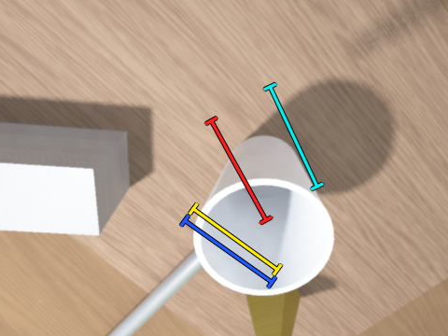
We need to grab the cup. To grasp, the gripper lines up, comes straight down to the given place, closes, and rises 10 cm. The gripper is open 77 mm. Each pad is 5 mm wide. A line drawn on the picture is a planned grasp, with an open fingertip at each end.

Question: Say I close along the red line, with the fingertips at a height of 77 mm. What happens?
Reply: It's held firmly, and lifts cleanly.
